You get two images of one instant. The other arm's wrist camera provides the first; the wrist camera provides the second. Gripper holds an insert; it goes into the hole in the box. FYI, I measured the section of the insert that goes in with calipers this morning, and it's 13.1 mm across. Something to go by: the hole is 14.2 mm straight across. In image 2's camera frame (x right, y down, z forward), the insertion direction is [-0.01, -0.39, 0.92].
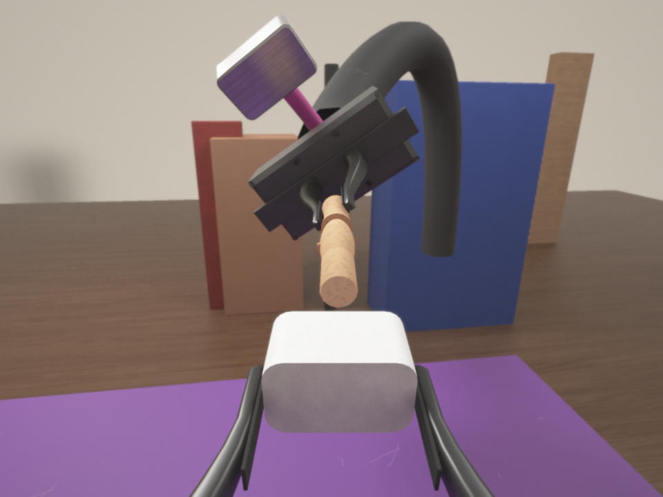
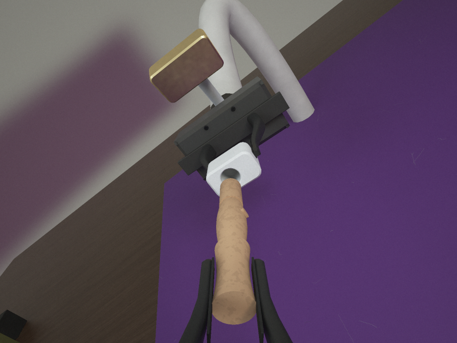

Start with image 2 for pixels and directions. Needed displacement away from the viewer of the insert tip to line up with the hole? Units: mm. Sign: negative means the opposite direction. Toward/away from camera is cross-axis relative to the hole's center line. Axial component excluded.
+4.0

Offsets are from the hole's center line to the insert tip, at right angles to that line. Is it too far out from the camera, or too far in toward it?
Too far in toward the camera, 4.0 mm.

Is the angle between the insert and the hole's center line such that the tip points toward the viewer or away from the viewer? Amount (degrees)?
0.0 degrees

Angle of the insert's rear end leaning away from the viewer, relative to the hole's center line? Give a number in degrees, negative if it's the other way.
0.0
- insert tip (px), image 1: [338, 292]
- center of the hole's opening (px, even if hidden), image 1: [346, 341]
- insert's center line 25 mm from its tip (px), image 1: [337, 260]
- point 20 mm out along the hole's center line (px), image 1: [344, 304]
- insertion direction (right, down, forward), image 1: [0.00, 0.42, -0.91]
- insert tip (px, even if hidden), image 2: [230, 187]
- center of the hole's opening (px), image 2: [230, 178]
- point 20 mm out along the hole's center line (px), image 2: [231, 191]
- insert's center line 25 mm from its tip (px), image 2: [231, 208]
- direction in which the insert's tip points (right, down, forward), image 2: [-0.01, -0.39, 0.92]
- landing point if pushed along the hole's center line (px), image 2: [230, 172]
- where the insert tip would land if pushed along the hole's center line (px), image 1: [340, 331]
